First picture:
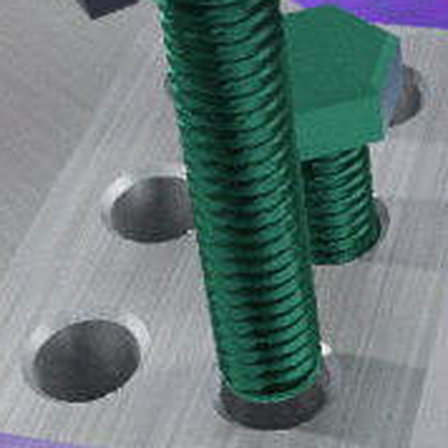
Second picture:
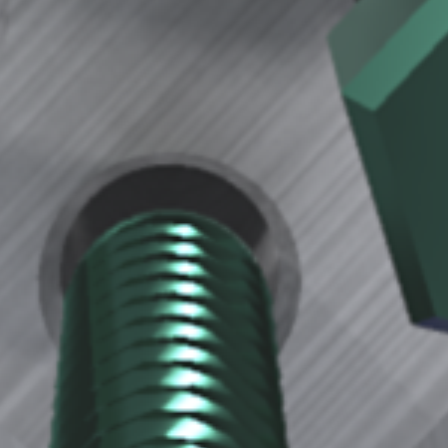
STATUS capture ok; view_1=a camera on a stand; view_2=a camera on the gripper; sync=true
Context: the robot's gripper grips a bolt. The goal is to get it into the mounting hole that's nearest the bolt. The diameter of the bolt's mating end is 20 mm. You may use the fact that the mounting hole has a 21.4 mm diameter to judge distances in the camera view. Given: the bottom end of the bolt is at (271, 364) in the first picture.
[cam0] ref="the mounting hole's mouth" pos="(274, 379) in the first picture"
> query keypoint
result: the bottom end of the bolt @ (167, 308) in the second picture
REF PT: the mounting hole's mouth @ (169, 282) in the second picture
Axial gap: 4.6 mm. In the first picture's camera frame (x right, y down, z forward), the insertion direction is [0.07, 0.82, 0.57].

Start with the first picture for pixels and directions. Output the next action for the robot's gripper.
It's lined up and straight, so guide it straight in.
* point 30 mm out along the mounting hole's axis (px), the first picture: (258, 267)
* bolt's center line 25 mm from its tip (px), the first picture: (257, 270)
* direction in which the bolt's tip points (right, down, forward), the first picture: [0.07, 0.82, 0.57]
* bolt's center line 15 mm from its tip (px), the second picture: (169, 395)
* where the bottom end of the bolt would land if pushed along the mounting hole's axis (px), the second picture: (167, 284)
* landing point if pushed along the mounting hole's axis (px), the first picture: (273, 380)
